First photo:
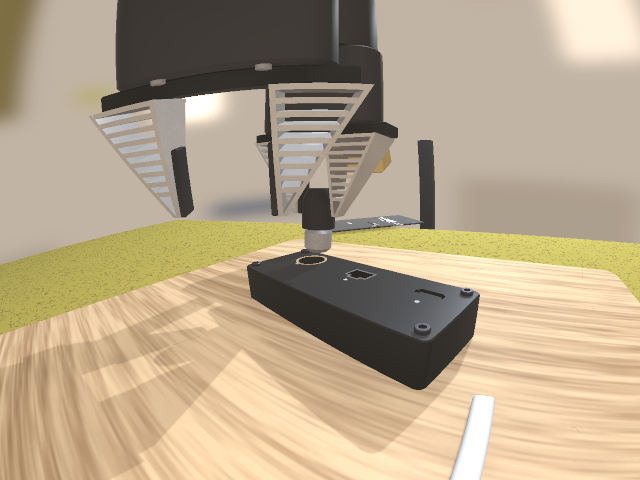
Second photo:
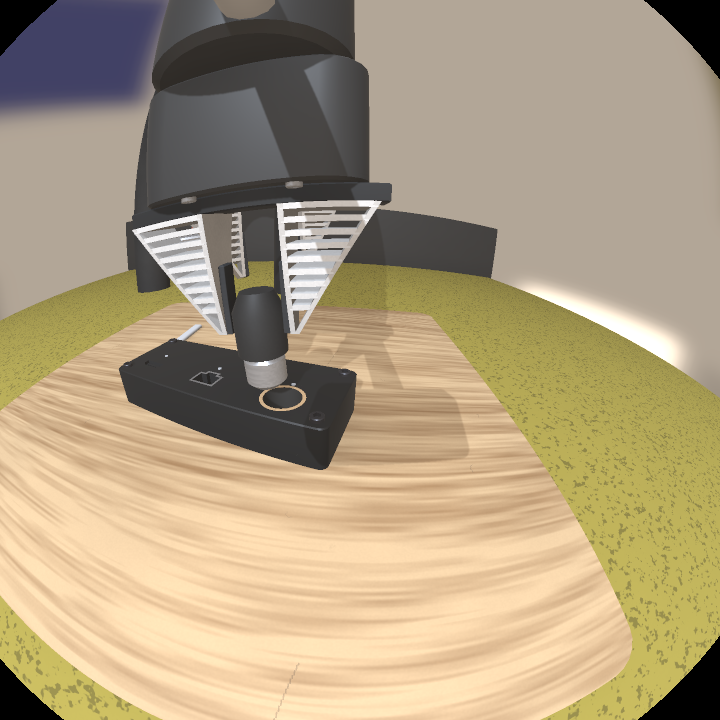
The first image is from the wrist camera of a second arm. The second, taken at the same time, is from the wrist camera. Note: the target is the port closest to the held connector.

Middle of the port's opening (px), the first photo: (311, 260)
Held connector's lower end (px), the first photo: (318, 250)
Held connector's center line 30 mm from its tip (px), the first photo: (318, 200)
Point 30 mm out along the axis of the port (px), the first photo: (308, 211)
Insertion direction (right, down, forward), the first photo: [0.06, 0.97, 0.22]
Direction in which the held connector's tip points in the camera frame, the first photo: [-0.01, 0.98, 0.22]
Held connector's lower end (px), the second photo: (268, 382)
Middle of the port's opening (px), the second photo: (282, 397)
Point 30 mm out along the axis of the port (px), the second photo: (279, 326)
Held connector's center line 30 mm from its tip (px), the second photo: (258, 309)
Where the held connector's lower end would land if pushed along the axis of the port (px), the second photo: (269, 396)
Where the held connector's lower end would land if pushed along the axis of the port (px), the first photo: (318, 261)

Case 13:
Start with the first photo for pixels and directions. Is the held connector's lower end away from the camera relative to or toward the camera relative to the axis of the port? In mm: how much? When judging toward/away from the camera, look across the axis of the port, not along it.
Toward, 3.4 mm

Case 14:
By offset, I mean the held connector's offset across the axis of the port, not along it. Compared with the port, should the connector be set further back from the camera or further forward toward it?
Further back

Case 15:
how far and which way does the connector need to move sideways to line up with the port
4.4 mm left

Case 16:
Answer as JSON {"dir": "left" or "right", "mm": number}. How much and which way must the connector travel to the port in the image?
{"dir": "left", "mm": 4.4}

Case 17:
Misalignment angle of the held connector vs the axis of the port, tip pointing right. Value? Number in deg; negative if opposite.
-4.4

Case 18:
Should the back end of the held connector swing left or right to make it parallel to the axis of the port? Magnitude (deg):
Left, 4.4 degrees
